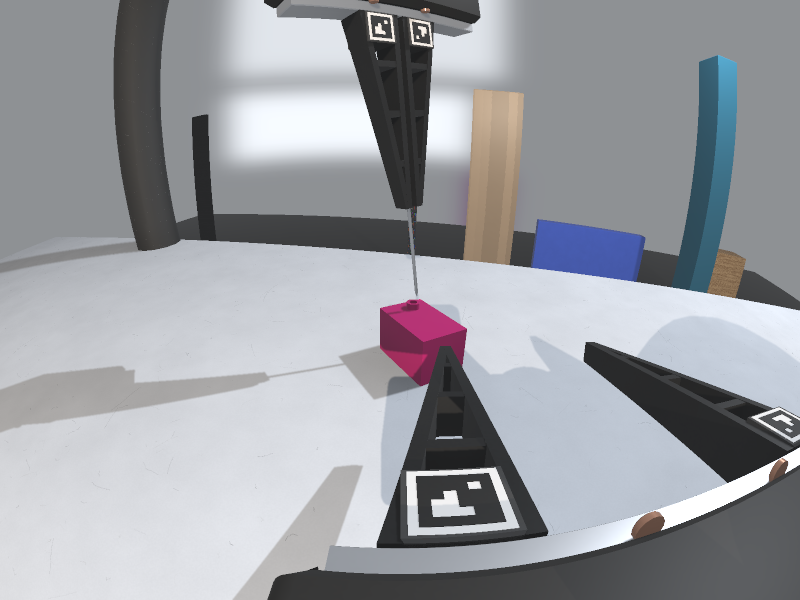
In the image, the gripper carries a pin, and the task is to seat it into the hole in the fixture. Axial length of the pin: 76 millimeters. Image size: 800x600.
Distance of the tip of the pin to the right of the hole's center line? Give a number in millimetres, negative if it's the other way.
2.0
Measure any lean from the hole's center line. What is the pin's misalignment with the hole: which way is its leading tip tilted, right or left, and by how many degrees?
Right, 7.1 degrees
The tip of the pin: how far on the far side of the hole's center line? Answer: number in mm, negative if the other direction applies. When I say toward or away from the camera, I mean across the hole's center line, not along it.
-2.1
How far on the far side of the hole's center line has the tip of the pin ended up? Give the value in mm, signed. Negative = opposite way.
-2.1
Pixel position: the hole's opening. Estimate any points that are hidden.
[413, 301]
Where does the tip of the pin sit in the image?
[416, 296]
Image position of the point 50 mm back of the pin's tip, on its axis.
[409, 214]
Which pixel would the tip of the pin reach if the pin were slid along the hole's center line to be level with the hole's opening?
[416, 303]
